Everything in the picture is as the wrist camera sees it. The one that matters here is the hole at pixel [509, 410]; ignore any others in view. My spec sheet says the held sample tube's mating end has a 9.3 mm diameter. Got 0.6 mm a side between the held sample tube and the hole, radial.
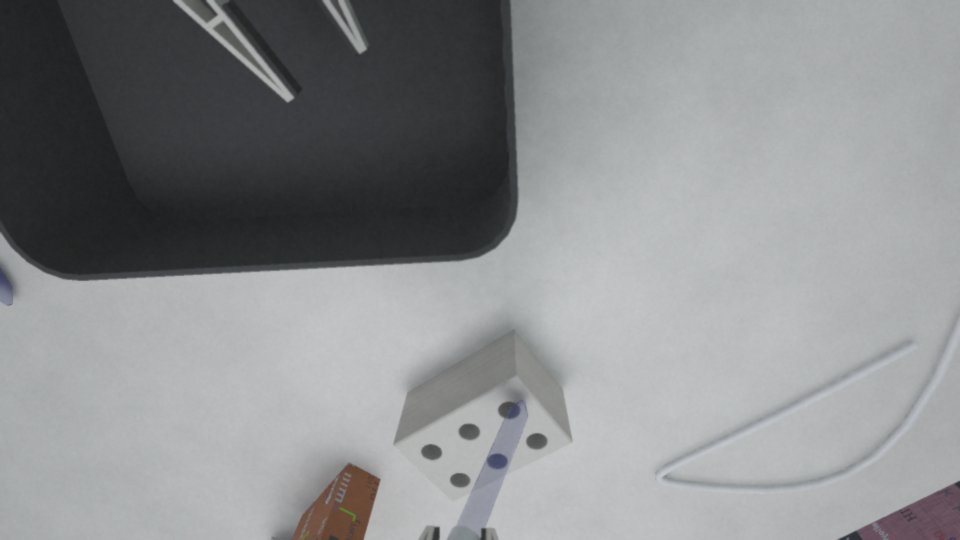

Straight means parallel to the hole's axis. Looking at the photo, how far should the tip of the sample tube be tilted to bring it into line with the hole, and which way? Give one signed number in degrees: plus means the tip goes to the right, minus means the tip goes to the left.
-18°
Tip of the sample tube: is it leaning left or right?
Right.
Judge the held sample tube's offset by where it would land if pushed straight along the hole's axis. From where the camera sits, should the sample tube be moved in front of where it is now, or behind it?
behind
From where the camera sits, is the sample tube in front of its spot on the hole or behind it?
in front
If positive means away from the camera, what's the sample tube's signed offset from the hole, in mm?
-5.4 mm
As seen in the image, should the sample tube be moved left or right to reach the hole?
Left
